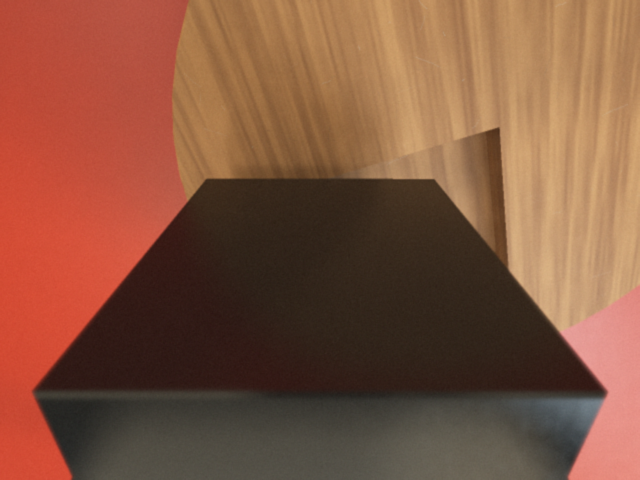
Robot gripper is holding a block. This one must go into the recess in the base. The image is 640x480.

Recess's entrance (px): [410, 244]
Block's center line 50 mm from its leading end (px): [320, 432]
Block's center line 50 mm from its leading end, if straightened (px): [330, 445]
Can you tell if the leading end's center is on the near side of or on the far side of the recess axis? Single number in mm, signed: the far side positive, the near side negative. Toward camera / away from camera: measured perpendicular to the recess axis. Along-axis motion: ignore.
-7.8
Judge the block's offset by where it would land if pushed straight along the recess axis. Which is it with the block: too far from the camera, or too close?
Too close to the camera, 7.8 mm.
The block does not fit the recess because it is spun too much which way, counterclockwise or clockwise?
clockwise
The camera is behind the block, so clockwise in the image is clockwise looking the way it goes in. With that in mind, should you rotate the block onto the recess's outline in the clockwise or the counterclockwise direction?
Rotate it in the counterclockwise direction.
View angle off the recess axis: 35°
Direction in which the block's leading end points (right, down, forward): [0.00, -0.46, 0.89]
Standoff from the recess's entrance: 15.0 mm
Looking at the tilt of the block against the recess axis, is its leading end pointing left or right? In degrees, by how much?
Right, 1°
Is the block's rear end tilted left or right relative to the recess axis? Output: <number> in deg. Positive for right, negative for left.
-1
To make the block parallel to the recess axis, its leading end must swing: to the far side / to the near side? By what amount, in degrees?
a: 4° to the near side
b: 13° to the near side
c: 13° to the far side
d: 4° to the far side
a
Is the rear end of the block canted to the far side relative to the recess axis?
No
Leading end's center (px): [320, 274]
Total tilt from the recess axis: 4°
